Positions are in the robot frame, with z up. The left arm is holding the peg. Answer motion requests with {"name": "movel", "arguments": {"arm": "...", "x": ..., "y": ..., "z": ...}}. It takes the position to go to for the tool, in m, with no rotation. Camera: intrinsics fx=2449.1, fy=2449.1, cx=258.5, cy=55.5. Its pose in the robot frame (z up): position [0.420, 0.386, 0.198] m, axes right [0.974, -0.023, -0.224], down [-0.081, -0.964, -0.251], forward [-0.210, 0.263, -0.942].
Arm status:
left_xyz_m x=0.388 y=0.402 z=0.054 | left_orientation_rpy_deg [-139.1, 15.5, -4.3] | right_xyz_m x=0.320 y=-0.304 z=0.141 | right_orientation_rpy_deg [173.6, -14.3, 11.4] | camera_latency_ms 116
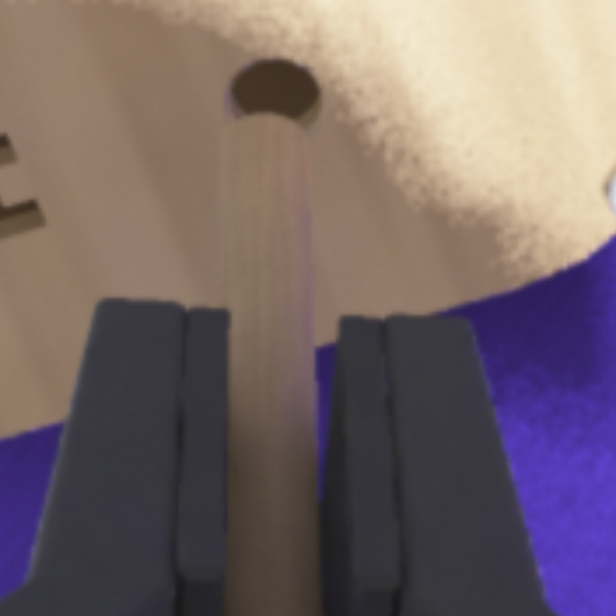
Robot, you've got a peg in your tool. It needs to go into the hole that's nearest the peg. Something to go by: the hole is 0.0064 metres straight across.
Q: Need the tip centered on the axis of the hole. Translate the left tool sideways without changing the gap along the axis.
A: {"name": "movel", "arguments": {"arm": "left", "x": 0.389, "y": 0.402, "z": 0.054}}

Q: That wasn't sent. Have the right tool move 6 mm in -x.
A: {"name": "movel", "arguments": {"arm": "right", "x": 0.314, "y": -0.304, "z": 0.141}}
